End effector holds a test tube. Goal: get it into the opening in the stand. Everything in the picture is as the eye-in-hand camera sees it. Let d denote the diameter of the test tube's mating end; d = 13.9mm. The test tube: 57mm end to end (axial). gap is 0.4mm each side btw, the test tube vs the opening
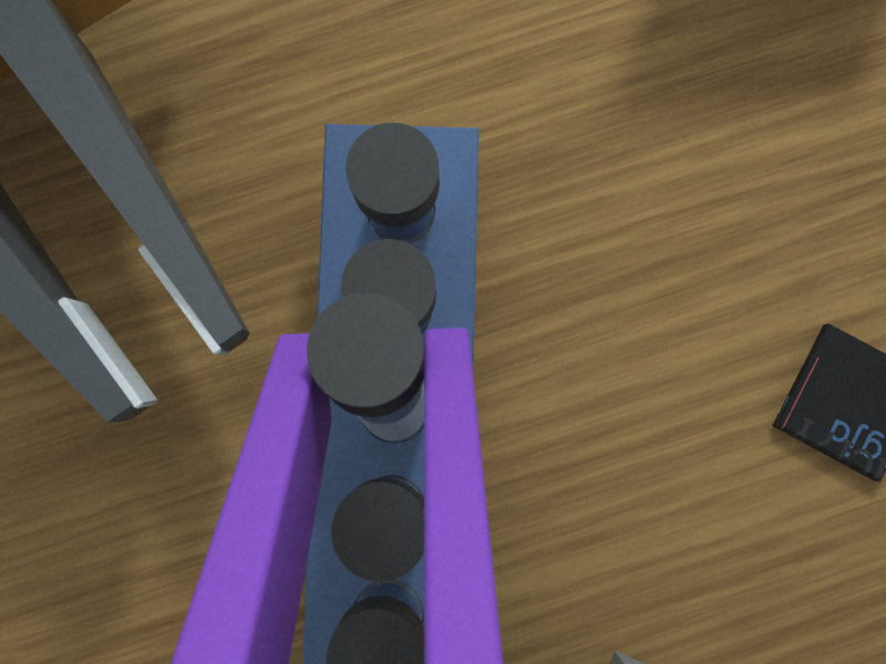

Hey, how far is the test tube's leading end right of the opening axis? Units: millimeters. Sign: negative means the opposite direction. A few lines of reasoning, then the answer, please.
Tip at (394,407), opening at (394,408)
Gap along the axis ≈ 2.0 mm
Pushed straight in, it lands at (394,408)
Its miss has a component of 0.0 px left
Scale that way ≈ 4.76 px/mm
Offset = 0.0 / 4.76 = 0.0 mm
=> 0.0
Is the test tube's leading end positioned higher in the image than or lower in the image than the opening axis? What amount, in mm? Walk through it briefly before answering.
Tip at (394,407), opening at (394,408)
Gap along the axis ≈ 2.0 mm
Pushed straight in, it lands at (394,408)
Its miss has a component of 0.5 px up in the image
Scale that way ≈ 4.77 px/mm
Offset = 0.5 / 4.77 = 0.1 mm
=> Higher, 0.1 mm
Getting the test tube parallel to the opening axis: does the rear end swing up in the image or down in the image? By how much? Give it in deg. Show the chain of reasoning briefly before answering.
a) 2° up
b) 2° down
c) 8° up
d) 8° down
Tip at (394,407)
50 mm back along its center line: (369,358)
If it were straight, that would be at (374,404)
The difference has a component of 46.4 px up in the image
At about 6.72 px/mm, that's 46.4 / 6.72 = 6.9 mm
Its rear end leans asin(6.9 / 50) = 8° that way, so its tip points down in the image
=> d
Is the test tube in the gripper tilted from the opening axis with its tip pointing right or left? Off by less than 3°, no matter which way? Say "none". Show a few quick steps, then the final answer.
Tip at (394,407)
50 mm back along its center line: (369,358)
If it were straight, that would be at (374,404)
The difference has a component of 5.4 px left
At about 6.72 px/mm, that's 5.4 / 6.72 = 0.8 mm
Its rear end leans asin(0.8 / 50) = 1° that way, so its tip points right
=> none
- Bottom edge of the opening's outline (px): (394,443)
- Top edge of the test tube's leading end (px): (394,378)
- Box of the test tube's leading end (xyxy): [364, 378, 424, 437]
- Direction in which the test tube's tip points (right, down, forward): [0.02, 0.23, 0.97]
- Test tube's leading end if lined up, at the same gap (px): (394,408)
